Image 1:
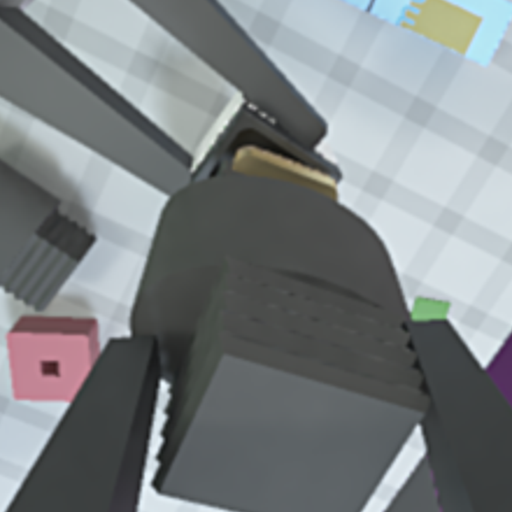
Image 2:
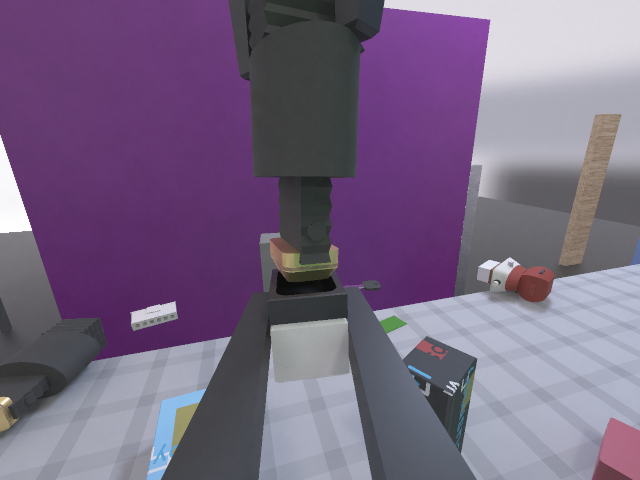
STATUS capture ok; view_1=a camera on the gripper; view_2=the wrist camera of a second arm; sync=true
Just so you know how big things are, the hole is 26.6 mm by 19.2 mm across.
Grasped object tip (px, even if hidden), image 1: x=277, y=187
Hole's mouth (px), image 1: x=267, y=181
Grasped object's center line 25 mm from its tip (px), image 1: x=279, y=233
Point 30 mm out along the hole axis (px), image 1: x=273, y=231
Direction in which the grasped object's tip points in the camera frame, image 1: [-0.08, -0.44, 0.90]
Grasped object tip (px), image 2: x=301, y=271
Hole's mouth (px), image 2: x=304, y=279
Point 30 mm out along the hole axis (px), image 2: x=299, y=192
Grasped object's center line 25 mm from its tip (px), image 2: x=301, y=200
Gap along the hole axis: 2 mm
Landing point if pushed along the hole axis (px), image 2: x=302, y=277
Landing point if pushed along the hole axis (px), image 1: x=276, y=184
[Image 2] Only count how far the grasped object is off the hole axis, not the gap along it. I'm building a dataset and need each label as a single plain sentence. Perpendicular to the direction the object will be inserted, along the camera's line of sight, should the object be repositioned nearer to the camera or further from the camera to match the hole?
It should be repositioned nearer to the camera.
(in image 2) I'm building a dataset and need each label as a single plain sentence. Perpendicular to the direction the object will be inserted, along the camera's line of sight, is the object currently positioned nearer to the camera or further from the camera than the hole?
It is positioned further from the camera.
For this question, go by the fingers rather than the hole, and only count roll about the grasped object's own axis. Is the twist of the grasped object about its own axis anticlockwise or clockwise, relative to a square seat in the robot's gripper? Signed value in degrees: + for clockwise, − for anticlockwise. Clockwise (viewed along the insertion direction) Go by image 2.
+25
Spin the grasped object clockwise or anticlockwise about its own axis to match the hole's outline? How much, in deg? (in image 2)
13 degrees clockwise
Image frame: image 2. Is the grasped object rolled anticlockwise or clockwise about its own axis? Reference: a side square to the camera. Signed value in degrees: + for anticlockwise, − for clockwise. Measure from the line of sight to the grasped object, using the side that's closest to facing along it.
+16
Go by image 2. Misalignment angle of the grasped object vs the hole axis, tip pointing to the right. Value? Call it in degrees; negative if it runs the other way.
-3
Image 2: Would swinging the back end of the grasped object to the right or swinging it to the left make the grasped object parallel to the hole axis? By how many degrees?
3 degrees left
